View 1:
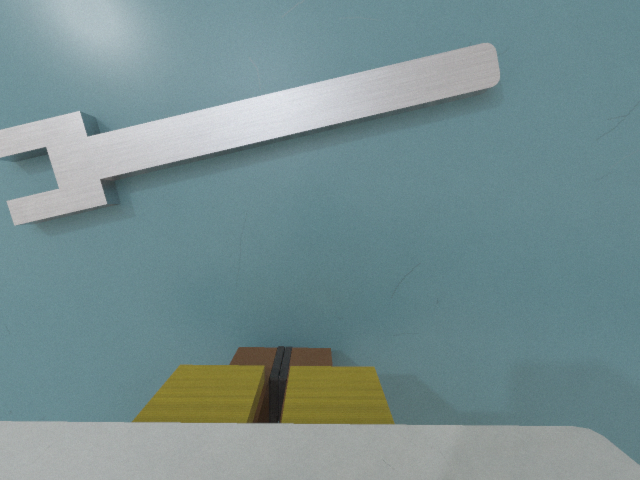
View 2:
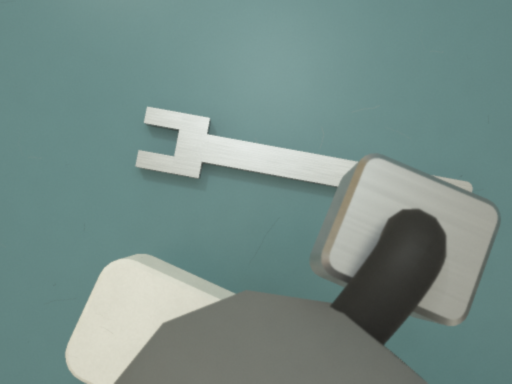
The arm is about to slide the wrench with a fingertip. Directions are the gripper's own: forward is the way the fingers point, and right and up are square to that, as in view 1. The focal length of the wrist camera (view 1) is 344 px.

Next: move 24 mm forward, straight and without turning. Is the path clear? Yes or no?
No

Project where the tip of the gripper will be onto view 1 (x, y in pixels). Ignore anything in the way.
[290, 338]

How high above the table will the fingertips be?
-20 mm

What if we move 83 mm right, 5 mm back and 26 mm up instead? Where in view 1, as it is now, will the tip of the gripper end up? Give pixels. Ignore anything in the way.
[537, 300]

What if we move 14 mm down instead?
[284, 402]
